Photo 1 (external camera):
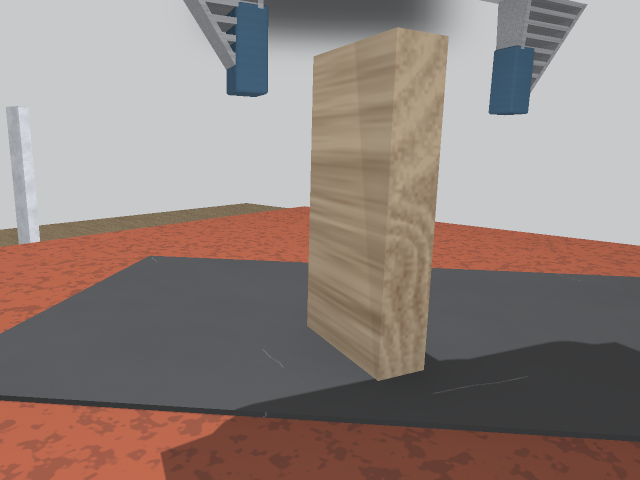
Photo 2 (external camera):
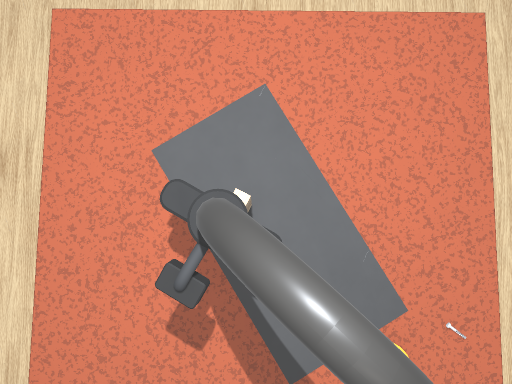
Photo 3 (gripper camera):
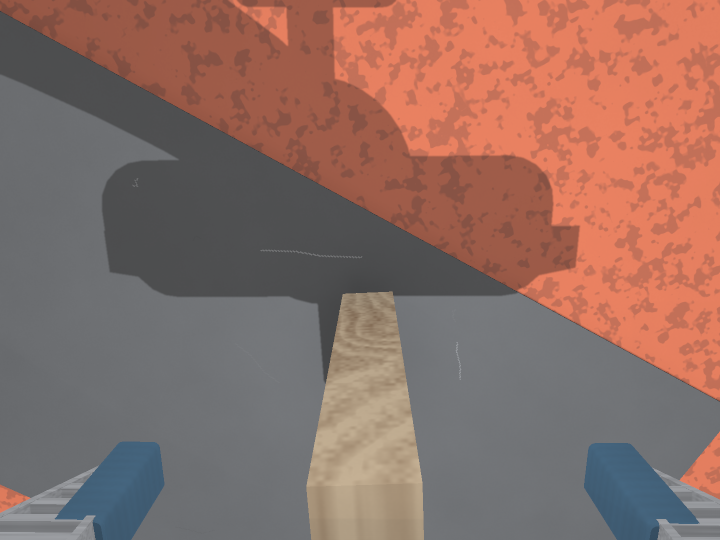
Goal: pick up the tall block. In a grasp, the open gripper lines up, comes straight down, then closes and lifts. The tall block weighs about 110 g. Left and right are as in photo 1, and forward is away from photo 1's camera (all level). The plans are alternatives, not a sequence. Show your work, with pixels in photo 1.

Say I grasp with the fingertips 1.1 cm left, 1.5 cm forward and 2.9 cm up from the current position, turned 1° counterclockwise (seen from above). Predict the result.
Open fingertips: (236, 12) and (466, 46)
Their height above the table: 13.3 cm
Way in: clear.
Between the pads: nothing. They close 0.6 cm short of it.
Answer: The fingers miss it, and close on air.

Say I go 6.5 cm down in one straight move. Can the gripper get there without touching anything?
Path of the gripper's tip: (394, 105) to (385, 273)
Height above the table: 10.4 cm to 3.8 cm
After 2.2 cm, the body of the gripper hits the tall block at (391, 29).
Answer: No

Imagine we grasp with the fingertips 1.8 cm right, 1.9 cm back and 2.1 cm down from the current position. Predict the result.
Open fingertips: (315, 163) and (556, 166)
Their height above the table: 8.3 cm
Way in: clear.
Between the pads: nothing. They close 0.6 cm to the side of it.
Answer: The fingers miss it, and close on air.

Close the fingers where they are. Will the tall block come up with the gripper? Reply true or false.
Open fingertips: (262, 95) and (498, 113)
Their height above the table: 10.4 cm
Way in: clear.
The fingers overlap it by 2.4 cm from their tips.
Width at the pads: 2.2 cm
Once gripped, the pads press on it head-on.
Weight: about 110 g
Center of mass: (365, 205), 1.8 cm horizontally from the middle of where it's gripped
The pads can hold that.
Answer: true

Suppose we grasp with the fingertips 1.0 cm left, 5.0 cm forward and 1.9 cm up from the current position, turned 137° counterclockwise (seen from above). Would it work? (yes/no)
Open fingertips: (258, 73) and (474, 69)
Their height above the table: 12.3 cm
Way in: clear.
The fingers overlap it by 0.4 cm from their tips.
They only catch its edge, so the first finger pushes it aside.
Answer: no
